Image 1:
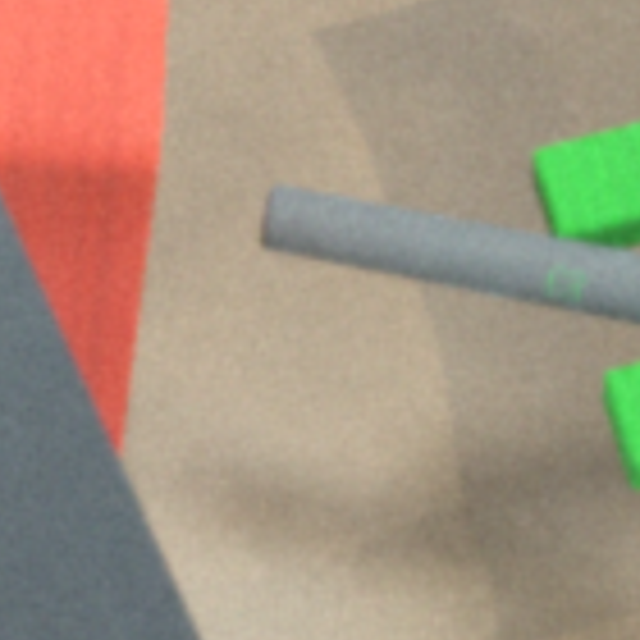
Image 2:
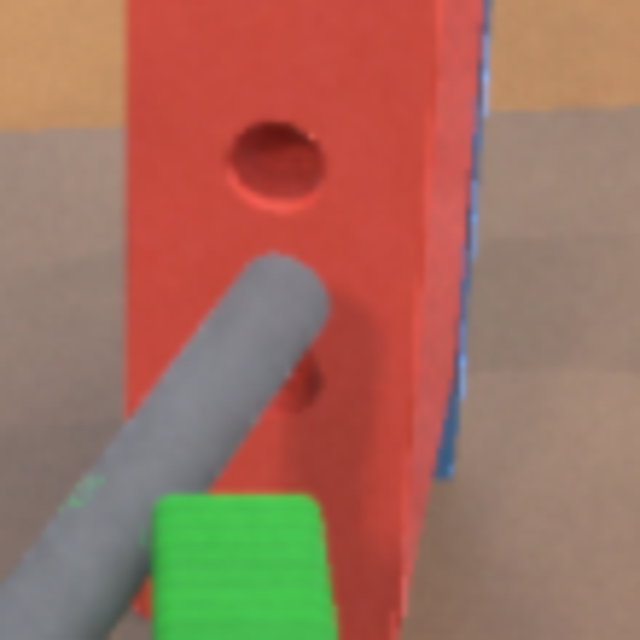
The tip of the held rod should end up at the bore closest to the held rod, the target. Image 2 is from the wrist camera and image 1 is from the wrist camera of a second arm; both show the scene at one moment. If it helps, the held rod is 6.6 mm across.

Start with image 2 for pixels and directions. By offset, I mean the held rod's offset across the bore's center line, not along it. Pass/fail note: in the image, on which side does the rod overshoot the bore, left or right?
Right

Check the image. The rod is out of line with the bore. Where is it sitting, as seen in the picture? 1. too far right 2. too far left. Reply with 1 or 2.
1

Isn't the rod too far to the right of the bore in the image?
Yes

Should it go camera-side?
Yes.

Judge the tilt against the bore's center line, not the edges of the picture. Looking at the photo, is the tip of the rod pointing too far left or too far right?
It's pointing too far right.

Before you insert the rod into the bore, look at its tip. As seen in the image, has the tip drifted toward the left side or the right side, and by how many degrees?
The right side, 11.5 degrees

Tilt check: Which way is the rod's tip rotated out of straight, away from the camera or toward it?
The tip is rotated 2.0° away from the camera.
